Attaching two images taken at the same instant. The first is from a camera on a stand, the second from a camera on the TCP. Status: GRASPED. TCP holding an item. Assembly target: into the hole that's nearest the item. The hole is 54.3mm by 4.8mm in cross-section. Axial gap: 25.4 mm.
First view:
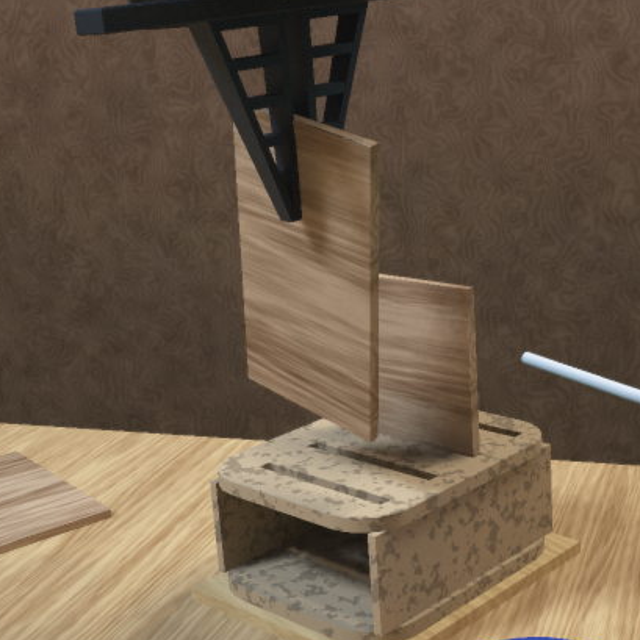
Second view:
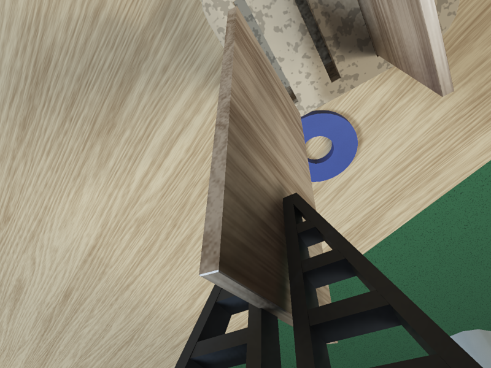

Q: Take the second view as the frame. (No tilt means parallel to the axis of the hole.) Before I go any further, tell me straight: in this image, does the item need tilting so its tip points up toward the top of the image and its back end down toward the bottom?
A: No

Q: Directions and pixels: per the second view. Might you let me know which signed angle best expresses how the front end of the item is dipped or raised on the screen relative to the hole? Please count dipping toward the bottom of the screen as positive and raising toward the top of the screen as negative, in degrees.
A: -15°

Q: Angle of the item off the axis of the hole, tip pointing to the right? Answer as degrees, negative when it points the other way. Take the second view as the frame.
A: +1

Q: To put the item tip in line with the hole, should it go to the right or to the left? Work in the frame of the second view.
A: right

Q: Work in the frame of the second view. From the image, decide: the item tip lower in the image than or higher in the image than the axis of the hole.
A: higher
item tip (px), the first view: [310, 407]
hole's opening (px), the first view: [322, 482]
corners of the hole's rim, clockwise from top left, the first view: [259, 466], [269, 462], [390, 499], [380, 504]
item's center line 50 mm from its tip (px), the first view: [306, 264]
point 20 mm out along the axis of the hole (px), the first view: [317, 423]
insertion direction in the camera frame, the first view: [0.06, 0.96, 0.27]
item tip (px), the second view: [269, 69]
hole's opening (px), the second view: [268, 56]
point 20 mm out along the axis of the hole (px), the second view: [271, 67]
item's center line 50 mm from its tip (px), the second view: [275, 160]
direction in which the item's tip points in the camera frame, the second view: [0.01, -0.78, 0.63]
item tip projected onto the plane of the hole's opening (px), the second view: [265, 54]
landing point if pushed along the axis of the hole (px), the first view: [316, 482]

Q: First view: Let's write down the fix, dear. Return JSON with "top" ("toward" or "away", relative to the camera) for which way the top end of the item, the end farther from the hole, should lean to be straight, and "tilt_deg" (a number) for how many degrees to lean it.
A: {"top": "away", "tilt_deg": 15}

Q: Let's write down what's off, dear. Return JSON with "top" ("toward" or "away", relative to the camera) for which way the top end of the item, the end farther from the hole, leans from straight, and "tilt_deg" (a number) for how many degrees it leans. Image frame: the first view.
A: {"top": "toward", "tilt_deg": 15}
